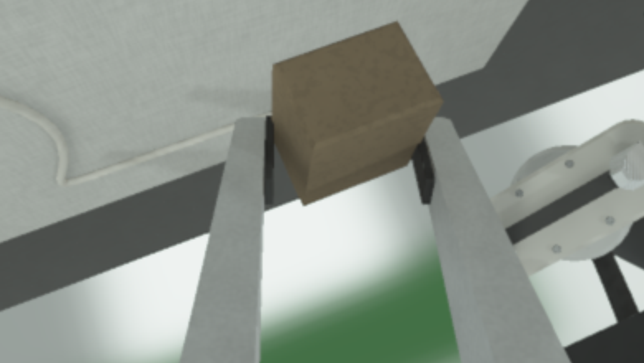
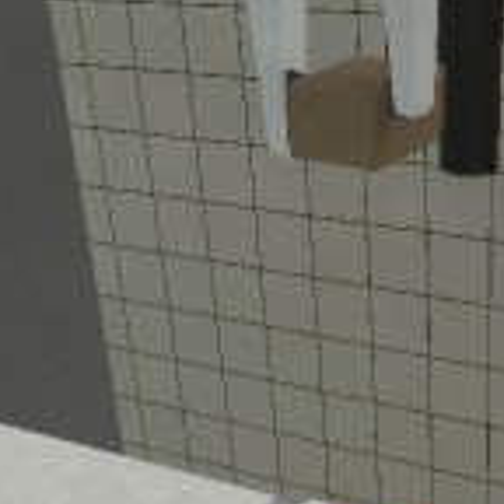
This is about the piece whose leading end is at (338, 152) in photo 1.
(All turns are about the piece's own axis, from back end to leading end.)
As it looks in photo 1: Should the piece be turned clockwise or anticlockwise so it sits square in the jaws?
Clockwise
